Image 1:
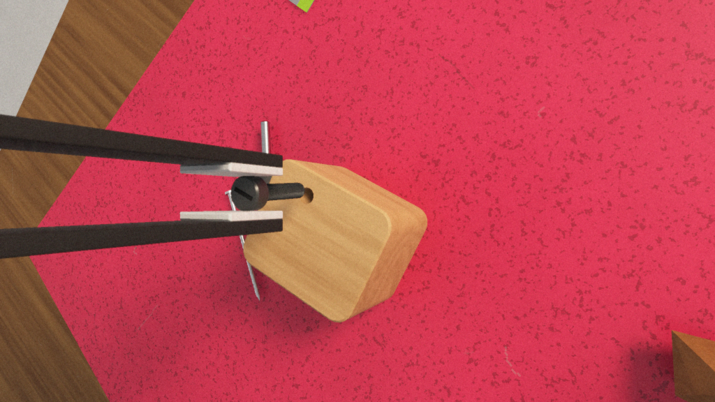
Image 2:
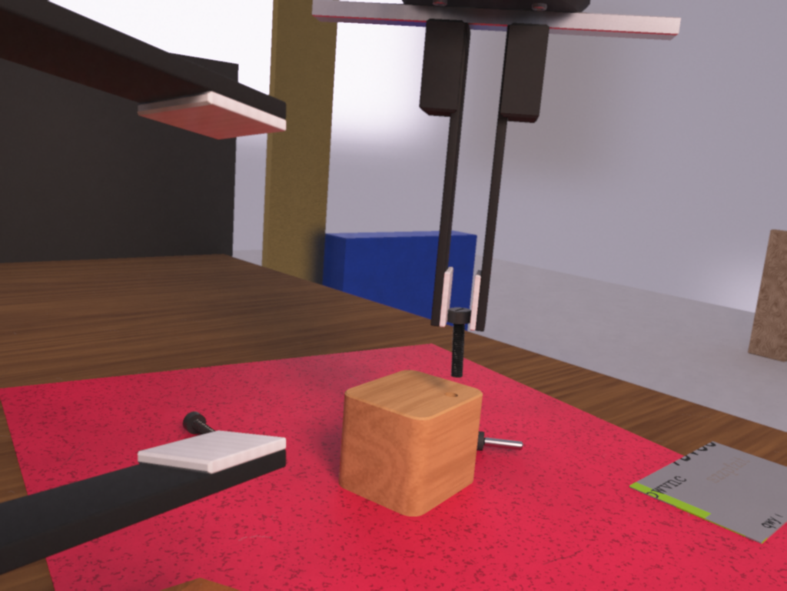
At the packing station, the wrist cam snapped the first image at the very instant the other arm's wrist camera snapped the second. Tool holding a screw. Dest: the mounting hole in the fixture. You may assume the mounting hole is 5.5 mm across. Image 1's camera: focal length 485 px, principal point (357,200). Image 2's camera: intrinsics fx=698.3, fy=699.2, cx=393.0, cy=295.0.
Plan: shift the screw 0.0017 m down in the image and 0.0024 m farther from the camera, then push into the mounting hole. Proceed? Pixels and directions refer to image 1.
No. Swing the screw's rear end 3.1° up in the image, pivoting on its tip. Then make that move, and guide it straight in.
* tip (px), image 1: (298,190)
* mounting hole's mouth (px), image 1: (306,195)
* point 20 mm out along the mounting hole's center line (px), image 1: (271,195)
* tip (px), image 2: (456,376)
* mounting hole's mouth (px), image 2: (451,394)
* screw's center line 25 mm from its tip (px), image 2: (459,314)
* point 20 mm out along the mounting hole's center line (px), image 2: (455,346)
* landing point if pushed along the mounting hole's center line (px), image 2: (454,397)
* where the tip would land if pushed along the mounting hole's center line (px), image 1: (312,190)

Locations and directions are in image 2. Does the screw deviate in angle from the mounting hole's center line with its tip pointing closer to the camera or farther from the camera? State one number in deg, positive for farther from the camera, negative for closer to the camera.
-1.2

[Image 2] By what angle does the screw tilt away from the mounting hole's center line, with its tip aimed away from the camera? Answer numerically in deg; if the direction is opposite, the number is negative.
-1.2
